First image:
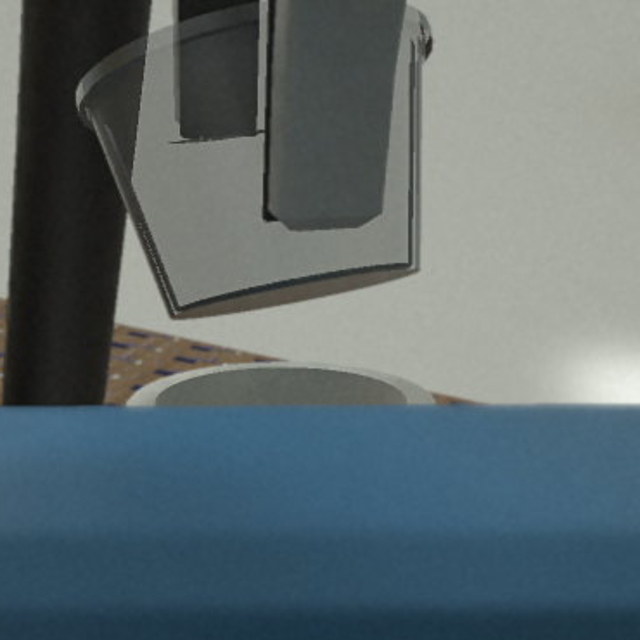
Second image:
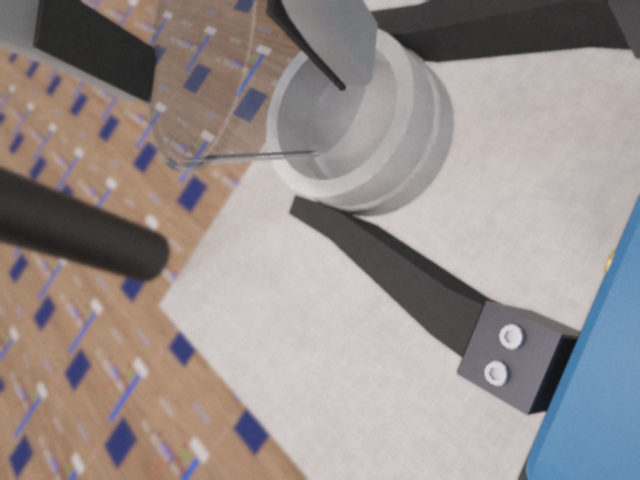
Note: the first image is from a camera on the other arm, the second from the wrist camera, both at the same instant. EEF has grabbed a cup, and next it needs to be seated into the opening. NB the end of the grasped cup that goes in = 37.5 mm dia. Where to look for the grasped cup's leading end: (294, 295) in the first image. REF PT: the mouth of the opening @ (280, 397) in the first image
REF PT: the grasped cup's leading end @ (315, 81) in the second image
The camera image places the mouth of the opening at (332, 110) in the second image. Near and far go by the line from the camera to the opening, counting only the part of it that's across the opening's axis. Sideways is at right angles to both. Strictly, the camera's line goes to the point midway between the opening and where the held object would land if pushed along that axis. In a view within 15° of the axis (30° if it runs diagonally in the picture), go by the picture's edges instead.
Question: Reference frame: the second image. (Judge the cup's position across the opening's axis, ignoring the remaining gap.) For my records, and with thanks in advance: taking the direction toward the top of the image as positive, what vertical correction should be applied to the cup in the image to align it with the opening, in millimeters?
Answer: -3.8 mm
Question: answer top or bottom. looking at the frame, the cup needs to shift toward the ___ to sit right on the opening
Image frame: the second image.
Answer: bottom
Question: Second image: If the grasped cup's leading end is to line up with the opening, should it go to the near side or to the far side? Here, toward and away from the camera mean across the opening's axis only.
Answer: far side
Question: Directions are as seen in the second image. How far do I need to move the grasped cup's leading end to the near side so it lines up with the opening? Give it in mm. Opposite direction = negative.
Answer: -5.9
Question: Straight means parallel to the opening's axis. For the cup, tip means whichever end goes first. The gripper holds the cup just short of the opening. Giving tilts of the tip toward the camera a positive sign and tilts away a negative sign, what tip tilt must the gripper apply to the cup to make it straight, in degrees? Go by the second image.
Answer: -10°
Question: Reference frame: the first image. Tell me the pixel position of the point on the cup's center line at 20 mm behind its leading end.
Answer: (269, 161)
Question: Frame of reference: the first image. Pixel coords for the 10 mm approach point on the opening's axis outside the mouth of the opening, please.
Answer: (280, 337)
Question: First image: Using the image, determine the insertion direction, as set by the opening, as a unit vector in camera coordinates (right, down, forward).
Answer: [0.01, 0.95, 0.30]
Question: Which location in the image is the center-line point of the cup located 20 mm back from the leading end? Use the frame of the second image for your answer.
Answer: (244, 60)
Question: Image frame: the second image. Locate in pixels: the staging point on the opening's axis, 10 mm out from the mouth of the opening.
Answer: (311, 97)
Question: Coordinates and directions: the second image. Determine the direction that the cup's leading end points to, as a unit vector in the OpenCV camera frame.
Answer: [0.78, 0.03, 0.62]
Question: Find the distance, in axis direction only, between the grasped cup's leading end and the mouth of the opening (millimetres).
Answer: 17.7
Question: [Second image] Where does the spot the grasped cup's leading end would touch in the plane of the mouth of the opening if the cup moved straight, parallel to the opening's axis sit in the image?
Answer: (353, 106)
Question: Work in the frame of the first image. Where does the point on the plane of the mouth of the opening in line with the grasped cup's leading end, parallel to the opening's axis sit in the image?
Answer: (294, 409)
